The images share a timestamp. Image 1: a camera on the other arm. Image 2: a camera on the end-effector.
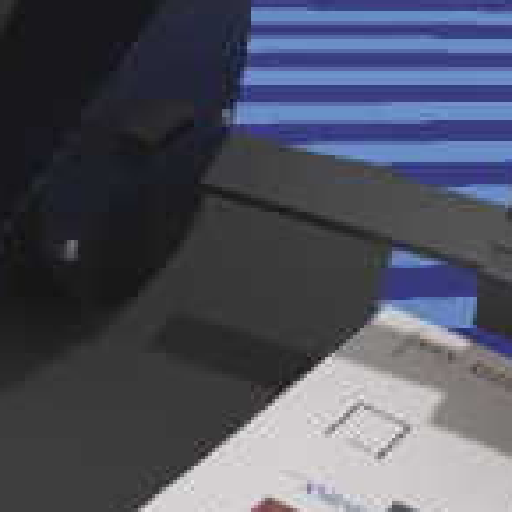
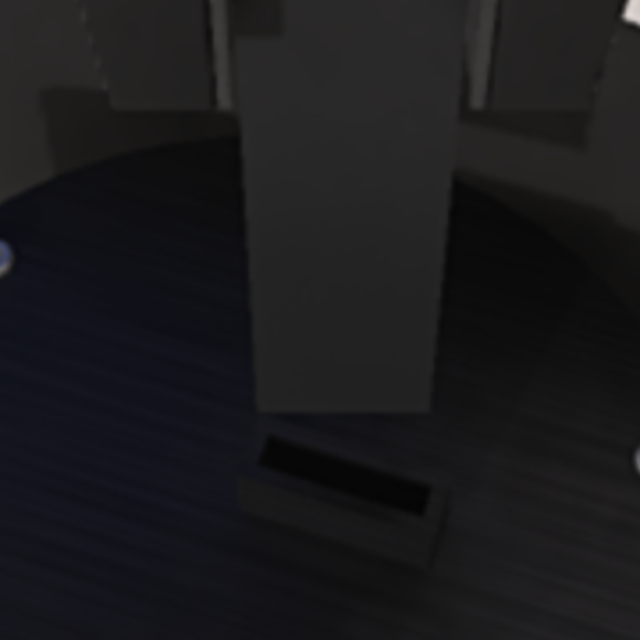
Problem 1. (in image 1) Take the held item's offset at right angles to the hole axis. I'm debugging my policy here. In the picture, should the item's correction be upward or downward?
Upward

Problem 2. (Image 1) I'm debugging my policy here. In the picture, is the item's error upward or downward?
Downward

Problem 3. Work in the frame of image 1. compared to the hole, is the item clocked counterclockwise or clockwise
counterclockwise

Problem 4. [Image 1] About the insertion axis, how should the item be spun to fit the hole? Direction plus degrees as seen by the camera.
CW 18°

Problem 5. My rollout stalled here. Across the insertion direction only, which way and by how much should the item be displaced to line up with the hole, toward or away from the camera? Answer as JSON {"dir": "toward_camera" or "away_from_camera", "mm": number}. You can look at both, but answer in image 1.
{"dir": "toward_camera", "mm": 3}

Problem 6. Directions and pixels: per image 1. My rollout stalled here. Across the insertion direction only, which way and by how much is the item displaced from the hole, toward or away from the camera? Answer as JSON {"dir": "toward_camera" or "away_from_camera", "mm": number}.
{"dir": "away_from_camera", "mm": 3}
